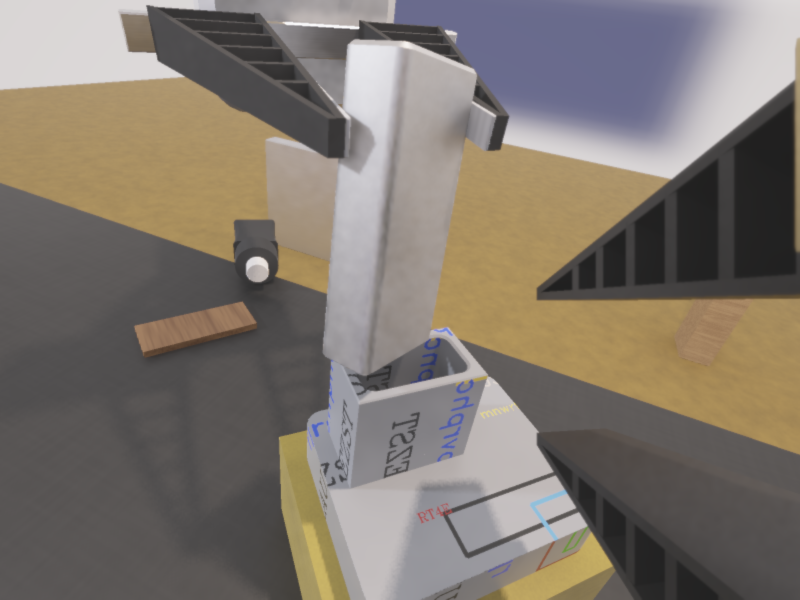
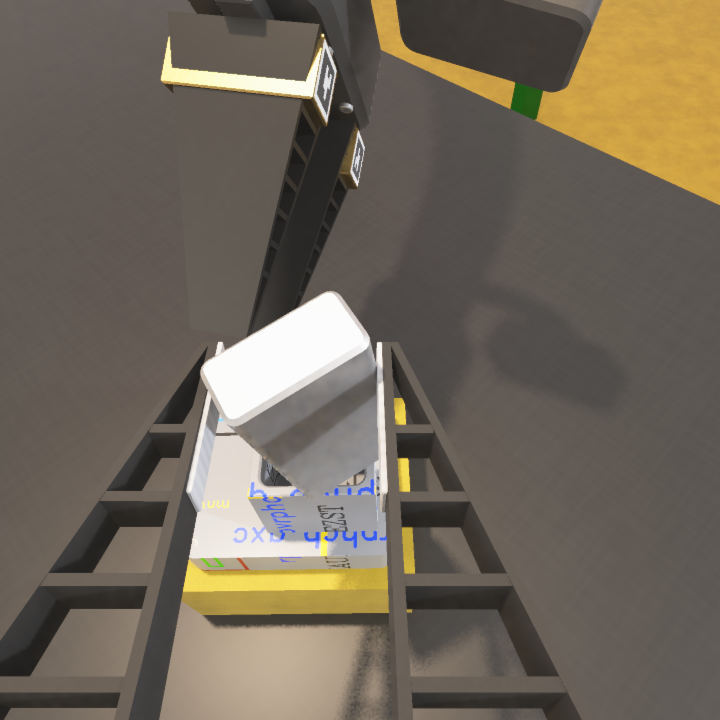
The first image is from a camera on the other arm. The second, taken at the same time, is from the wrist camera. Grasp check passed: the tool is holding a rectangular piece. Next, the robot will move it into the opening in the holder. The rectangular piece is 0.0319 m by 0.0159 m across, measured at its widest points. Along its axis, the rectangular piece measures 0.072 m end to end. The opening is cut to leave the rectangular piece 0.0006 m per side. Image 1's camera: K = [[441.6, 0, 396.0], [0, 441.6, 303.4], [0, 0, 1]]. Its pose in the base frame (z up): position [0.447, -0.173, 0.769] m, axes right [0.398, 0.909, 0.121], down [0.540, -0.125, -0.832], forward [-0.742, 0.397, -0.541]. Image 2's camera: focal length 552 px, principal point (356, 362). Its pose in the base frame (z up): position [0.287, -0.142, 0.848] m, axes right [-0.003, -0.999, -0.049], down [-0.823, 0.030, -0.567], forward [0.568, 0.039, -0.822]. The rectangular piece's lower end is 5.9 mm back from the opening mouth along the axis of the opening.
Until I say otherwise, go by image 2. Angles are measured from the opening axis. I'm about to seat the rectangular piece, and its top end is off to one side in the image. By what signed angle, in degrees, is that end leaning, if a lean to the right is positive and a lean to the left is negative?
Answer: -7°
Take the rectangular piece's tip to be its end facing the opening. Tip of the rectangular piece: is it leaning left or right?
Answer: Right.
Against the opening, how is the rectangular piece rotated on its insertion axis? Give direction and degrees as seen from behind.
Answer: Anticlockwise 30°
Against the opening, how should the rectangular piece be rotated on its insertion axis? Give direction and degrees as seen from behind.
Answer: Clockwise 30°
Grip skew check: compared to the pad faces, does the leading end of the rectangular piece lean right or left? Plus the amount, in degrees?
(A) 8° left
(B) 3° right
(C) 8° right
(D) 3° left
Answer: C
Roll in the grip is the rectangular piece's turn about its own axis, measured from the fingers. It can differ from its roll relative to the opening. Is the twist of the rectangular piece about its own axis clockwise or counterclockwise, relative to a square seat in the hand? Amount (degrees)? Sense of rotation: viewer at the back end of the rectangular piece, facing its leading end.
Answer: counterclockwise, 31°
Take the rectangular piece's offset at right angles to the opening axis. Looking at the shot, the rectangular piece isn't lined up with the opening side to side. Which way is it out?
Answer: Right
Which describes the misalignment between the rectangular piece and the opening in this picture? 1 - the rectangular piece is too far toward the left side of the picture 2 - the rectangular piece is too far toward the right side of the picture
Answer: 2
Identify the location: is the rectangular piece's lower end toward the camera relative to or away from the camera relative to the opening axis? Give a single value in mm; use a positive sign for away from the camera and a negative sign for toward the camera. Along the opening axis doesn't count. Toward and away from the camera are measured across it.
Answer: -3.3
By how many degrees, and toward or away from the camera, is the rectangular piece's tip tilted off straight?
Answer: 8 degrees, away from the camera.
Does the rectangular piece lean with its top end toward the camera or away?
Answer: toward
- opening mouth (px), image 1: (409, 360)
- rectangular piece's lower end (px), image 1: (378, 347)
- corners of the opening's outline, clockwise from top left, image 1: (346, 351), (444, 334), (472, 368), (367, 391)
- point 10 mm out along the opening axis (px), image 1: (414, 332)
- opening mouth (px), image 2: (312, 459)
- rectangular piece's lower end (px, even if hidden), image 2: (342, 454)
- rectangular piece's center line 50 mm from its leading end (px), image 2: (307, 395)
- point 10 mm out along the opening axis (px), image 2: (308, 445)
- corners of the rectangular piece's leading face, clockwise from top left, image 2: (290, 461), (371, 411), (394, 446), (311, 499)
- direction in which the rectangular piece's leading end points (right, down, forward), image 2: [0.14, 0.42, 0.90]
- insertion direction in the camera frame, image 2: [0.05, 0.57, 0.82]
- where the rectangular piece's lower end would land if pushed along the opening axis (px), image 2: (343, 462)
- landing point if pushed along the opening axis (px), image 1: (376, 363)
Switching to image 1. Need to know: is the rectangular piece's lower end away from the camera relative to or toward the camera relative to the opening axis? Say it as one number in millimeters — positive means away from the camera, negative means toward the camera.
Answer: -3.8
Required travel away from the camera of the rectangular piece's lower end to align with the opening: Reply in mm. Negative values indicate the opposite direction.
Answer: 3.8
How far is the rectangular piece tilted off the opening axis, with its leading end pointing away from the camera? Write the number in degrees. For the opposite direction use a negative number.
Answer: -11
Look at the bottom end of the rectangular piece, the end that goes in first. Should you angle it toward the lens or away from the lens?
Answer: away
